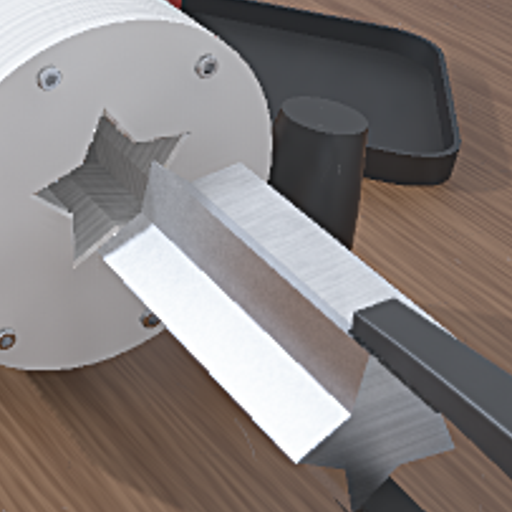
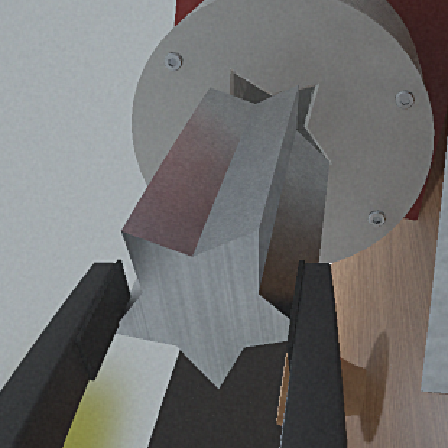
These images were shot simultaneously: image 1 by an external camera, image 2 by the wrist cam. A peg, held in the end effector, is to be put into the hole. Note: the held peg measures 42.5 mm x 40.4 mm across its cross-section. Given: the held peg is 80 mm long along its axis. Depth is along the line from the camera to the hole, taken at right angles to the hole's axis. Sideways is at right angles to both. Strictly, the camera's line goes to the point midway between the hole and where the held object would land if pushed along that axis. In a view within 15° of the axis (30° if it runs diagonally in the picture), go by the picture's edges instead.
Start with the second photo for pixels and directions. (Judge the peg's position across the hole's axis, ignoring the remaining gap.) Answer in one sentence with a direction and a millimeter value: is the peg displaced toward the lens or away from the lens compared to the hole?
It is displaced 5 mm toward the lens.

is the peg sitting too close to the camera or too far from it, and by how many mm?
too close to the camera, 5 mm

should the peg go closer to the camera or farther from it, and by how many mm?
farther from the camera, 5 mm

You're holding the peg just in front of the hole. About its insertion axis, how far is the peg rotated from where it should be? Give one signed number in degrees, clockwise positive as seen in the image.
-11.3°

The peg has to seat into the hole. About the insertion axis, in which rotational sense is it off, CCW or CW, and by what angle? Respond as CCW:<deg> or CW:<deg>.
CCW:11.3

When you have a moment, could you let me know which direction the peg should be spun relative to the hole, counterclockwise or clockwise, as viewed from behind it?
Clockwise
